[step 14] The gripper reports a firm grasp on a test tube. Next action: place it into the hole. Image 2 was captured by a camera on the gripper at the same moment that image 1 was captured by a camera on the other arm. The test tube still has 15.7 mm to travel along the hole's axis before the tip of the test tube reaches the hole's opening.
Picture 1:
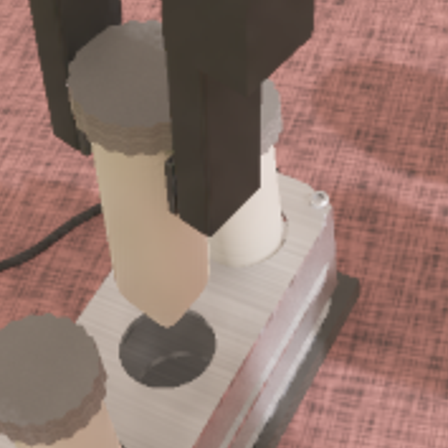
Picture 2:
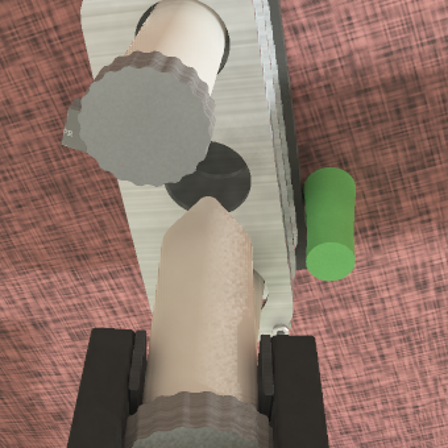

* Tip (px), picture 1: (167, 316)
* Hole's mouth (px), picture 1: (167, 346)
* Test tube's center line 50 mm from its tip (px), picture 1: (154, 207)
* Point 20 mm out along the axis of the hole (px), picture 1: (156, 305)
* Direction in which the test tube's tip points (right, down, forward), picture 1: [-0.09, 0.61, 0.79]
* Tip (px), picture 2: (208, 205)
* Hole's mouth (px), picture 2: (206, 179)
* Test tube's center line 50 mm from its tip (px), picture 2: (204, 317)
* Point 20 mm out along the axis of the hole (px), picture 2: (197, 214)
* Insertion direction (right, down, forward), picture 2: [0.14, -0.40, 0.91]
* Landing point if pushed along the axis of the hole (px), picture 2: (214, 178)
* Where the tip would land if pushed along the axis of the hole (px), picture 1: (175, 348)

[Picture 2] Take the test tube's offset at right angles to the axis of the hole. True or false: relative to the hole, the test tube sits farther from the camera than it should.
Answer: False

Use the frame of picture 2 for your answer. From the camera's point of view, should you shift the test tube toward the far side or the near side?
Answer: The far side

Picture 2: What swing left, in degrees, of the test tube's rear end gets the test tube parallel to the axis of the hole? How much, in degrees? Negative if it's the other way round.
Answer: +6

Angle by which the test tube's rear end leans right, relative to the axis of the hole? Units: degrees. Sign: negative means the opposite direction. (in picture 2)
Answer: +6

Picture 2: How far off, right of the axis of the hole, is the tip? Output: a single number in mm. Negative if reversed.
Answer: +2.3

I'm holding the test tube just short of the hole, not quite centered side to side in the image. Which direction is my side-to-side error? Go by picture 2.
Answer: Rightward.
